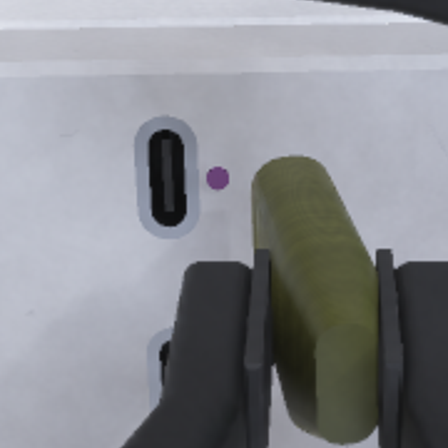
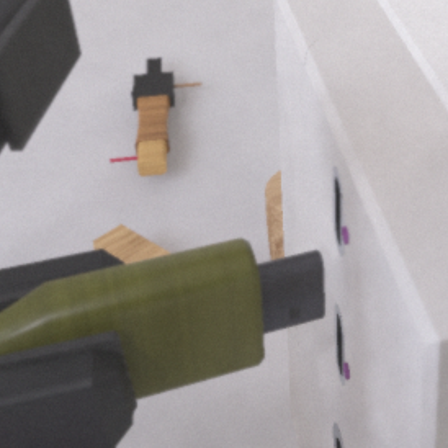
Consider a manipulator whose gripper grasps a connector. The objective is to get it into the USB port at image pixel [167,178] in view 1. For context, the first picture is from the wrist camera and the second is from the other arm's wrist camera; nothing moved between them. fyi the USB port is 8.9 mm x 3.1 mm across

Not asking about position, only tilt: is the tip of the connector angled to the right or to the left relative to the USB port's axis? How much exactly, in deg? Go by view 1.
5° left

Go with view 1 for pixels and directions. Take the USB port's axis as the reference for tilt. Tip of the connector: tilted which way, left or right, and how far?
5° to the left

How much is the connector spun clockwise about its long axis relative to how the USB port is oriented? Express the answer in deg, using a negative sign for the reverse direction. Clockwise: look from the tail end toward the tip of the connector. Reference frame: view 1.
-2

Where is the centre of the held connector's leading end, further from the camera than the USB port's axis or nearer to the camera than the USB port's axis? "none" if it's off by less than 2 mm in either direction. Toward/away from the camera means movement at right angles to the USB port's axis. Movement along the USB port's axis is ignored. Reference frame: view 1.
none

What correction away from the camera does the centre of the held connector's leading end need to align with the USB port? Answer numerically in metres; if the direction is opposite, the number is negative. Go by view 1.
-0.0013

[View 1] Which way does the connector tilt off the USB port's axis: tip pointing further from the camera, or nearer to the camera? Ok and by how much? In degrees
0°
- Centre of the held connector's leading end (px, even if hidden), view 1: [280, 207]
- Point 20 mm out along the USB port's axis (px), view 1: [157, 269]
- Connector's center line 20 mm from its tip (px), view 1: [317, 306]
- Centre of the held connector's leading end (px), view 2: [322, 283]
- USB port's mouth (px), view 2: [338, 211]
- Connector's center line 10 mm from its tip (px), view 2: [225, 308]
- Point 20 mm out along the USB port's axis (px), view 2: [154, 243]
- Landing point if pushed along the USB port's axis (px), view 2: [359, 276]
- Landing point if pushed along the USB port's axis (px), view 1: [278, 192]
